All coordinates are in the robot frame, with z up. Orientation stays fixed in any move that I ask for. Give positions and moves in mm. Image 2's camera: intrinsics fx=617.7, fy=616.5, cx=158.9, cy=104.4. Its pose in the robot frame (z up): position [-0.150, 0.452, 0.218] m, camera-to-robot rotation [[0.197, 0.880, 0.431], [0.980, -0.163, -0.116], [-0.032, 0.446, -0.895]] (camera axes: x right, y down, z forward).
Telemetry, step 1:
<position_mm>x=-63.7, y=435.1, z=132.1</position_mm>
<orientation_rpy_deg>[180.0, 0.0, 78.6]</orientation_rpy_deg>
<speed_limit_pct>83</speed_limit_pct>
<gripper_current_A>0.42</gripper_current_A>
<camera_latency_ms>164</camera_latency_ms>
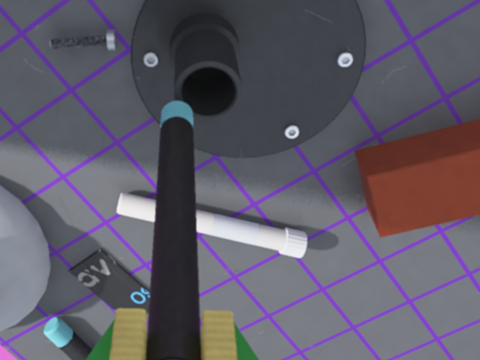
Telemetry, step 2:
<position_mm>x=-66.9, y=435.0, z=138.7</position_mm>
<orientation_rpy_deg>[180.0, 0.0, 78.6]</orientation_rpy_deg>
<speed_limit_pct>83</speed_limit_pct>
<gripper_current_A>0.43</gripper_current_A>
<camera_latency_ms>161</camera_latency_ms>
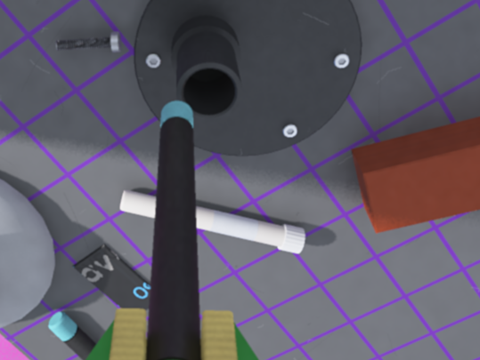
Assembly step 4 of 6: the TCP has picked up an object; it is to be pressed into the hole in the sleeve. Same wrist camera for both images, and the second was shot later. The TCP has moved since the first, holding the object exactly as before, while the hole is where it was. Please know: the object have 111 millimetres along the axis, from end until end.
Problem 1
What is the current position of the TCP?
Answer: x=-66.9, y=435.0, z=138.7
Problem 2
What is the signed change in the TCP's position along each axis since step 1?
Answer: x=-3.2, y=-0.1, z=6.6
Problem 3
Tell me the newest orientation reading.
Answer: [180.0, 0.0, 78.6]
